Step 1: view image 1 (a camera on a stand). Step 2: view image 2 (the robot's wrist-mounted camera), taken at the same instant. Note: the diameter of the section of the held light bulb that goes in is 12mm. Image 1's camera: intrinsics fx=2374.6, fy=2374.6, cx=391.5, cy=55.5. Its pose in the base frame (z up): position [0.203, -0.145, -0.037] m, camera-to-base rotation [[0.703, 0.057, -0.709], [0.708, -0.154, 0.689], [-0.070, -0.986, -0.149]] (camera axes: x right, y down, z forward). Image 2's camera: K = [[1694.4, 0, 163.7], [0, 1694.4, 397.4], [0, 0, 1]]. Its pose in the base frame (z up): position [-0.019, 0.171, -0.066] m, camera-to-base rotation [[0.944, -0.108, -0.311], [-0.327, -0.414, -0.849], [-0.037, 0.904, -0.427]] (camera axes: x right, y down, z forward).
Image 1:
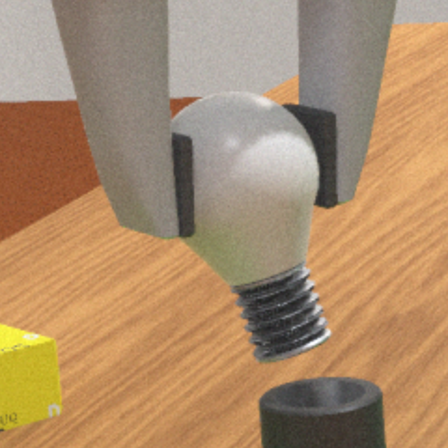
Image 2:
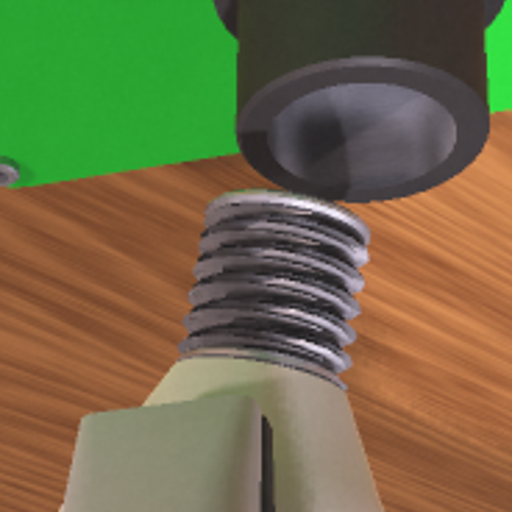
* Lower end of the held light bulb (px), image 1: [294, 348]
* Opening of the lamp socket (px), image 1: [320, 393]
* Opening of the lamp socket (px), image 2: [361, 138]
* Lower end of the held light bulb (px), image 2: [289, 218]
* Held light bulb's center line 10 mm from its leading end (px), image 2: [264, 356]
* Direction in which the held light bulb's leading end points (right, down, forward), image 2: [0.18, -0.96, 0.22]
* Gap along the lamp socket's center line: 5.8 mm
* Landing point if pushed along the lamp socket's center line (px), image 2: [289, 147]
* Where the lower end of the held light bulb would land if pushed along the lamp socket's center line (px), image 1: [297, 387]

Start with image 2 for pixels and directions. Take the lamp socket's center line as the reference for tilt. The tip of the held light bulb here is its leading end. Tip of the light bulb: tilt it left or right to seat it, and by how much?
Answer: Left by 10°

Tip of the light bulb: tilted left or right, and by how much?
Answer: Right by 10°

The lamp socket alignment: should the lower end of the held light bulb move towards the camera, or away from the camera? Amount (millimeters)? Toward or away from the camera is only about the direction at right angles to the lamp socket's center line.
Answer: Towards, 1.0 mm

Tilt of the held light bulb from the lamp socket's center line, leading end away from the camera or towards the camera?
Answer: Towards

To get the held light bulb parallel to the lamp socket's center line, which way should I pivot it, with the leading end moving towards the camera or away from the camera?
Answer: Away

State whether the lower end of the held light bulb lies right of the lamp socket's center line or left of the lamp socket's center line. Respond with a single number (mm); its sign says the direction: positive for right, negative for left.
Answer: -5.1

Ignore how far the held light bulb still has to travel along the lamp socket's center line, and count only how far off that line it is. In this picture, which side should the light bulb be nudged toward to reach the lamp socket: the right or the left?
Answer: It should be nudged toward the right.
